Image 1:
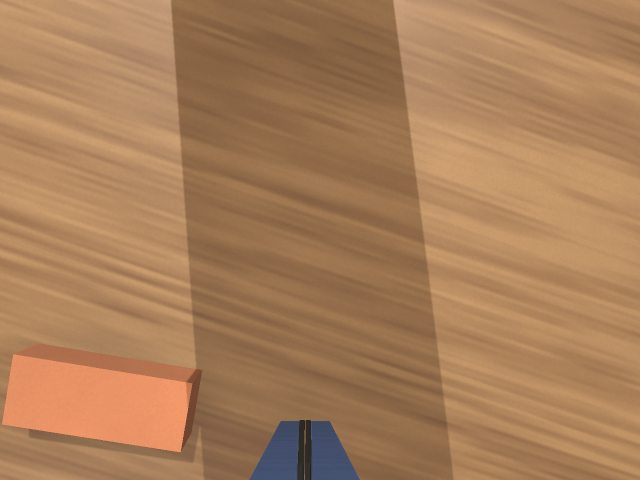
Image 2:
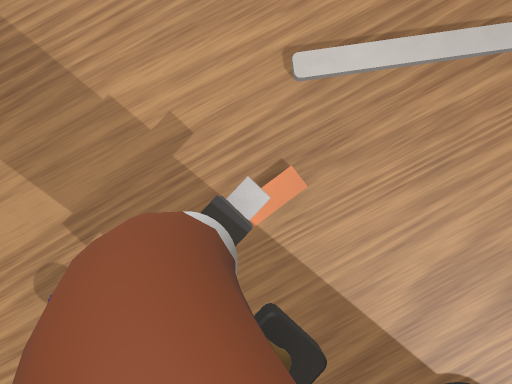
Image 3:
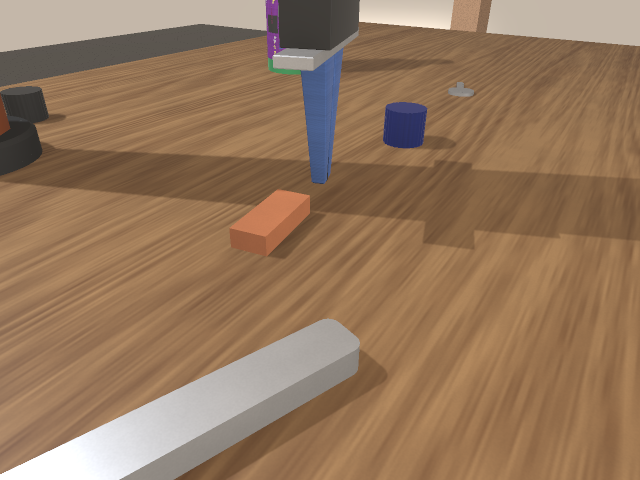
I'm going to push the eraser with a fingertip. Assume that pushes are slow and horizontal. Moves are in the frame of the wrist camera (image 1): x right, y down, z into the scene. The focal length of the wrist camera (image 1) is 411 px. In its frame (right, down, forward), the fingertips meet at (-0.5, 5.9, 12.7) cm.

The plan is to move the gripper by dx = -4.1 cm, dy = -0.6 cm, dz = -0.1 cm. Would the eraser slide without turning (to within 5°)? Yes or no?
Yes
